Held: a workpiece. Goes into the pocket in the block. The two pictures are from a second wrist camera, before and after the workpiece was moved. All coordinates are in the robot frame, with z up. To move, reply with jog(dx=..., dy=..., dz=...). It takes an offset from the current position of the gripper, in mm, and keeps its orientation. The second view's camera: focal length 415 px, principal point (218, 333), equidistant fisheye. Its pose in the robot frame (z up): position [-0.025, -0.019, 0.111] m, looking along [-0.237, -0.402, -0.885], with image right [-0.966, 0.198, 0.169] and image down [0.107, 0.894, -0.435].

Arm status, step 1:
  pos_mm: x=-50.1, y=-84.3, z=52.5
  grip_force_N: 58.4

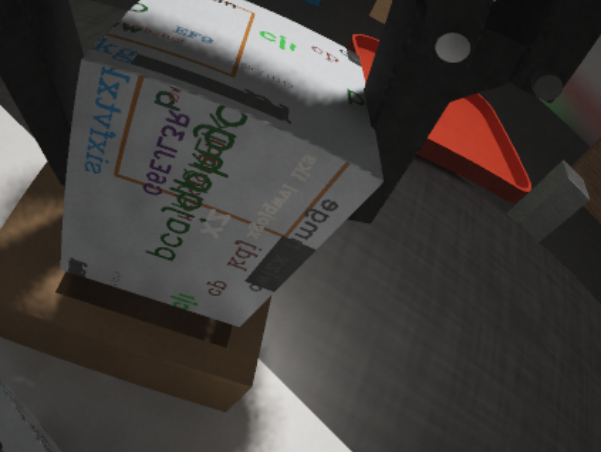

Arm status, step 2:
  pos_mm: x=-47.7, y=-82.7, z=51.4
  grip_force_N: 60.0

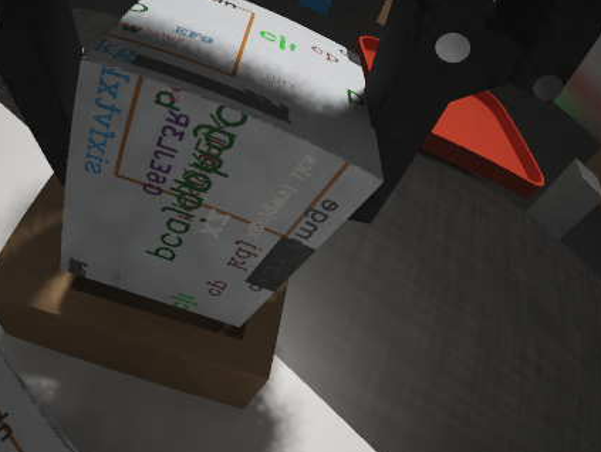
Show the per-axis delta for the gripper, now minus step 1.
x=2.4, y=1.6, z=-1.1
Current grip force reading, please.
60.0 N
